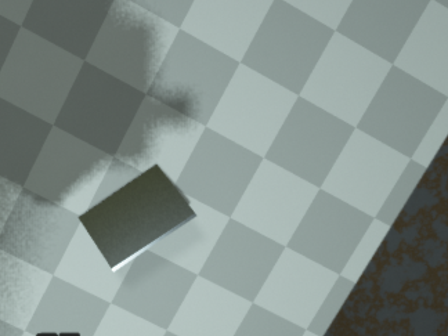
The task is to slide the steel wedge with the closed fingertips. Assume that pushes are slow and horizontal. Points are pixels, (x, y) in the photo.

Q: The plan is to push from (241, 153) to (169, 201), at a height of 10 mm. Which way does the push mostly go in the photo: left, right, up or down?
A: left

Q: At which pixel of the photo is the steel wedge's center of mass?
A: (138, 222)

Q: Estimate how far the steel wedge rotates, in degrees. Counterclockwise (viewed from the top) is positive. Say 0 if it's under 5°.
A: 0
